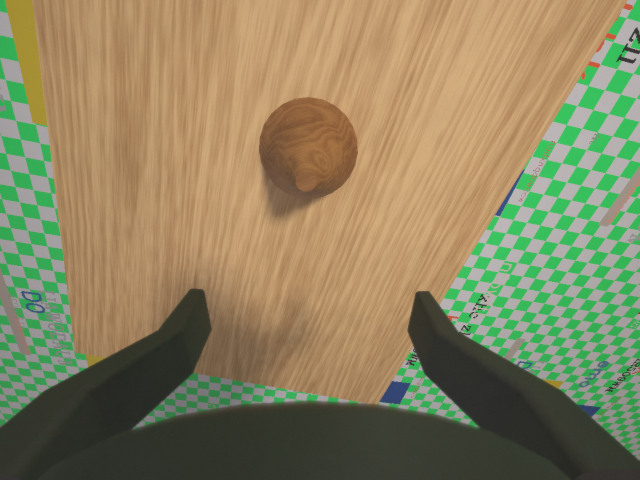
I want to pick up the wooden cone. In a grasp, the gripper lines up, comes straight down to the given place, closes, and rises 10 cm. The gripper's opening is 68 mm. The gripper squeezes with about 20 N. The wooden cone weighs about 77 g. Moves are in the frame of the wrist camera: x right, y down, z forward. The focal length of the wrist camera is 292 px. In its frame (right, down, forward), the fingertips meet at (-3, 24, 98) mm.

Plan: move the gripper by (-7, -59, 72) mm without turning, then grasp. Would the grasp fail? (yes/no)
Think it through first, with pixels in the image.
Open fingertips: (243, 179) and (360, 181)
Their height above the table: 58 mm
Way in: clear.
The fingers overlap it by 18 mm from their tips.
Width at the pads: 25 mm
Once gripped, the pads press on it about 20° from head-on.
Weight: about 77 g
Center of mass: (308, 158), 4 mm horizontally from the middle of where it's gripped
The pads can hold that.
Answer: no

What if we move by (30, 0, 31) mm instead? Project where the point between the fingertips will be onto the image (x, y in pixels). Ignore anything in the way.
(381, 294)

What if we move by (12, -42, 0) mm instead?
(347, 186)

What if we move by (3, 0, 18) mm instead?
(319, 300)

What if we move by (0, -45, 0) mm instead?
(310, 176)
